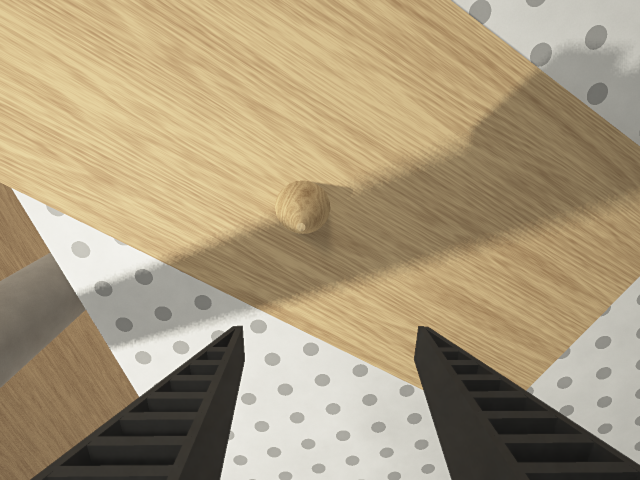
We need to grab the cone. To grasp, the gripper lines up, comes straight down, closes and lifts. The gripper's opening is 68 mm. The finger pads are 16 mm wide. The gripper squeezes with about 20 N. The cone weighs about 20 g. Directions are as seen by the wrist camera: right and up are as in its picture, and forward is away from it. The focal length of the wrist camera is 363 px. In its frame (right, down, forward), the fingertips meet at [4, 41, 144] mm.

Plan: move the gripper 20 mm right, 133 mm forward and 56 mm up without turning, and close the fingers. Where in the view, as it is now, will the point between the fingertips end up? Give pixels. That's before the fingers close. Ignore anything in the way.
[351, 220]

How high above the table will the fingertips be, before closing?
33 mm

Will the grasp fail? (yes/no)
yes
